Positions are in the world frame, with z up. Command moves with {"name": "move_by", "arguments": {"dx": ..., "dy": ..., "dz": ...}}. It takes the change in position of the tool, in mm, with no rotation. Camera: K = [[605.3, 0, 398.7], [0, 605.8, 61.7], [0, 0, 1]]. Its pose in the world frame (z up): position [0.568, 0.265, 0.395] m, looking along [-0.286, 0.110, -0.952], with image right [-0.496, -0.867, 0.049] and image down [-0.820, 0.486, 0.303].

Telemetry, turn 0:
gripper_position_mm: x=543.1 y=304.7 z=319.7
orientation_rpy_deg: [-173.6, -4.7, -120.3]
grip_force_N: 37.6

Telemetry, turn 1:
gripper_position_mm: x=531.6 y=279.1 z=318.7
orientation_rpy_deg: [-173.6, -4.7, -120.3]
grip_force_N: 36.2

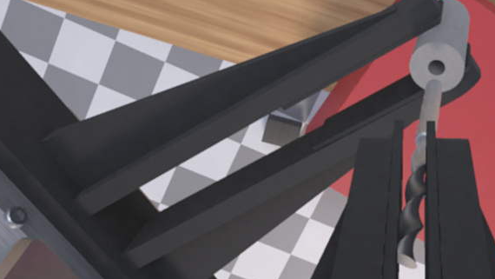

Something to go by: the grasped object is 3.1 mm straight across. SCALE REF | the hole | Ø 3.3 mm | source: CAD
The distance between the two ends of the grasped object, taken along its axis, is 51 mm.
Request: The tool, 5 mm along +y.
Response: {"name": "move_by", "arguments": {"dx": 0.0, "dy": 5.0, "dz": 0.0}}
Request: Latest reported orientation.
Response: [-173.6, -4.7, -120.3]
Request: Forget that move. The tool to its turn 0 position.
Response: {"name": "move_by", "arguments": {"dx": 11.5, "dy": 25.6, "dz": 1.0}}
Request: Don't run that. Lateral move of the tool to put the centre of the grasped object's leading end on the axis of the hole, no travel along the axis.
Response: {"name": "move_by", "arguments": {"dx": 1.6, "dy": -0.9, "dz": 0.2}}
